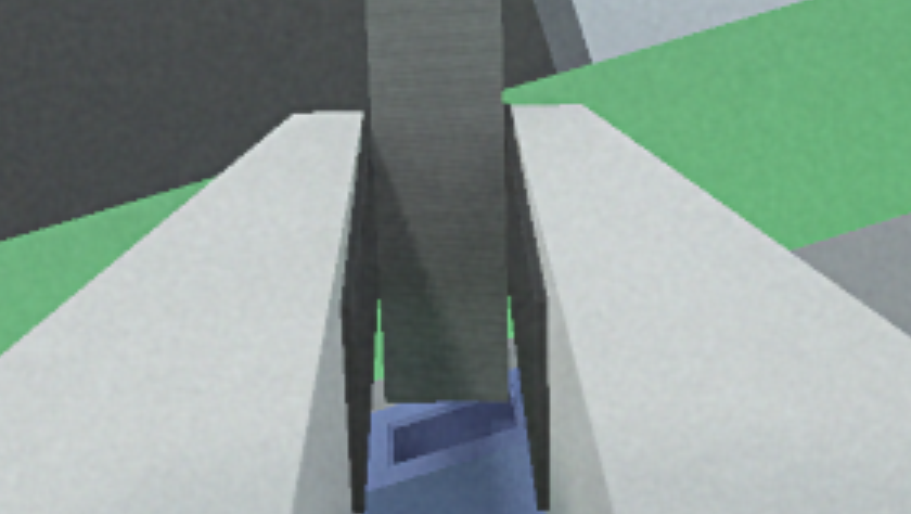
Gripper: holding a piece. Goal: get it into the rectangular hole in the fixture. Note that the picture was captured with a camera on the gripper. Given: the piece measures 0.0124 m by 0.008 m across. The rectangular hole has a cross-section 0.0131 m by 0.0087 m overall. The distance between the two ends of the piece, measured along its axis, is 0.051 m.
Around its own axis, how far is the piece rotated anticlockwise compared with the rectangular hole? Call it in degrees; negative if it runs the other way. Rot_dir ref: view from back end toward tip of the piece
-2
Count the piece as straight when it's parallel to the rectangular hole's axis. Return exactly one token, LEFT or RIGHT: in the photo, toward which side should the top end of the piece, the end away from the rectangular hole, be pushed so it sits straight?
LEFT
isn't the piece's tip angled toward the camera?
no
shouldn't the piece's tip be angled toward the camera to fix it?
yes
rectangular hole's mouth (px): (452, 424)
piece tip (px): (446, 382)
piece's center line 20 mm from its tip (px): (440, 200)
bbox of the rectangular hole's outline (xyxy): [392, 387, 516, 462]
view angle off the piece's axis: 61°
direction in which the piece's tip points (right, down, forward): [0.05, 0.96, 0.29]
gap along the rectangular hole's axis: 5.2 mm
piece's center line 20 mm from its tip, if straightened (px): (382, 205)
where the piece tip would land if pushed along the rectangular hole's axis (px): (462, 427)
